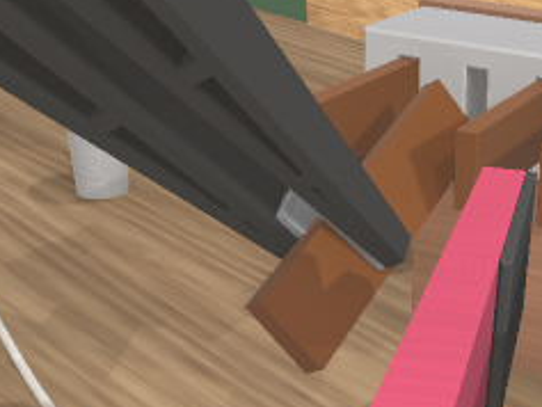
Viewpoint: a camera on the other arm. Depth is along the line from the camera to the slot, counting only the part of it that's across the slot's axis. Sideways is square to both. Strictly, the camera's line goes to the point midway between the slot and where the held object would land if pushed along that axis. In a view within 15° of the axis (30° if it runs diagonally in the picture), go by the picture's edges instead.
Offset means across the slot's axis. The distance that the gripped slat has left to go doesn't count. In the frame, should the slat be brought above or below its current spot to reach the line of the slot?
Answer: Below

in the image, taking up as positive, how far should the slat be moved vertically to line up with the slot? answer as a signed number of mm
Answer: -1.1 mm

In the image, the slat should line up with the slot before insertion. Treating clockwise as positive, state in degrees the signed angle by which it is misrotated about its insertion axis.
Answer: -32°

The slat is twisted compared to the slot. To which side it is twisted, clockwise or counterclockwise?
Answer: Counterclockwise

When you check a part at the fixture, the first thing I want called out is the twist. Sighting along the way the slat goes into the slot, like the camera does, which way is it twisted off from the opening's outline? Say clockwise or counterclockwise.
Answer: counterclockwise

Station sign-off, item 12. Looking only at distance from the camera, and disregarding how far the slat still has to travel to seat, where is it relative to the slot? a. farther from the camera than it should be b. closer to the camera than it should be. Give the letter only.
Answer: b

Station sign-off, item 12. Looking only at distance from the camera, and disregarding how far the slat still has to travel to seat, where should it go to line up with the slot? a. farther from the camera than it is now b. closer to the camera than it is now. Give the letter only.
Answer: a

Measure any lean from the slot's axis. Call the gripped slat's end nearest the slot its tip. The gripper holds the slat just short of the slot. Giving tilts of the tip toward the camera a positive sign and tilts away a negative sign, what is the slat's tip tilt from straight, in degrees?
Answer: +10°

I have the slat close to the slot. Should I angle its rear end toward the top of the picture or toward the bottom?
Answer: Top
